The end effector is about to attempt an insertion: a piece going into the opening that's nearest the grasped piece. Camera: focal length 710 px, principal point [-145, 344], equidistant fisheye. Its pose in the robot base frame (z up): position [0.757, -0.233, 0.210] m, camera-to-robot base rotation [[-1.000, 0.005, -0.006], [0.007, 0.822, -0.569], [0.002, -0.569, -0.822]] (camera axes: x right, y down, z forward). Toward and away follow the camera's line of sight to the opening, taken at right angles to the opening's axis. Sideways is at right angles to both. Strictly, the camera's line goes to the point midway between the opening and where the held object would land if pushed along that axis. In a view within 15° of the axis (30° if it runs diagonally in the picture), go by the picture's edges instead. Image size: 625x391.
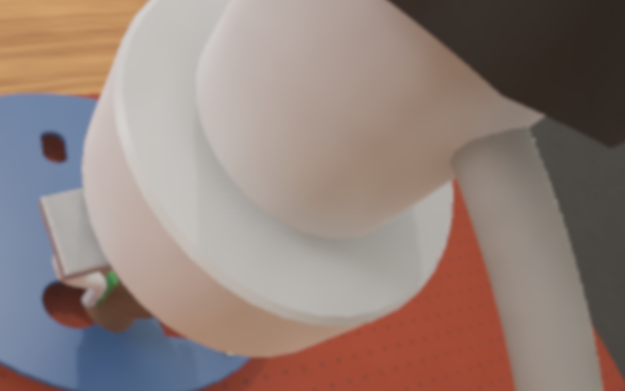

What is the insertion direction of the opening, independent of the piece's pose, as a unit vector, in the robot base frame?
[0.00, 0.00, -1.00]
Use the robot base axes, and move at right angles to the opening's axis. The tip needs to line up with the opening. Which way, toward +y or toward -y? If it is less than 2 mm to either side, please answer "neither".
-y
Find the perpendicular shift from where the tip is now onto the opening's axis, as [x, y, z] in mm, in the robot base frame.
[11.3, -6.3, 0.0]
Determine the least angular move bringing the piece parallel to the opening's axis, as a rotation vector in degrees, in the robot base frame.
[-4, 18, 0]
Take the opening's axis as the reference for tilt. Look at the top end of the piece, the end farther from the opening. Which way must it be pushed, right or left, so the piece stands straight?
Left
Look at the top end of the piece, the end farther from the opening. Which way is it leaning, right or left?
Right
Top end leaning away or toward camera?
away
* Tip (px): [106, 311]
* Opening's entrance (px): [72, 302]
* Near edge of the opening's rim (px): [62, 325]
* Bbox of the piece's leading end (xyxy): [83, 290, 128, 332]
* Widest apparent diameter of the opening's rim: 63 px
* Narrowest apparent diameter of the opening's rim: 47 px
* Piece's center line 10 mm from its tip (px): [120, 293]
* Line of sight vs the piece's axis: 56°
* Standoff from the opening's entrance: 3.2 mm
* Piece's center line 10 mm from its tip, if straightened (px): [113, 294]
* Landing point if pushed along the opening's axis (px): [103, 316]
